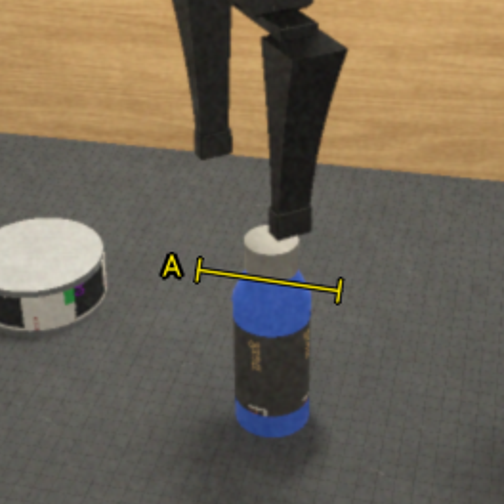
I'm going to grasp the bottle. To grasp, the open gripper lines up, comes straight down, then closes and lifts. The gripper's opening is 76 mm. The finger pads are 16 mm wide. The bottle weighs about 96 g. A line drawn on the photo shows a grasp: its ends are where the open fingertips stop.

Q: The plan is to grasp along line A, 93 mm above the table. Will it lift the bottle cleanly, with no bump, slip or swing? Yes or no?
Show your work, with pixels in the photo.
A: Open fingertips: (198, 270) and (339, 290)
Way in: clear.
The fingers overlap it by 23 mm from their tips.
Width at the pads: 30 mm
Once gripped, the pads press on it about 25° from head-on.
Weight: about 96 g
Center of mass: (271, 339), 3 mm horizontally from the middle of where it's gripped
The pads can hold that.
Answer: Yes
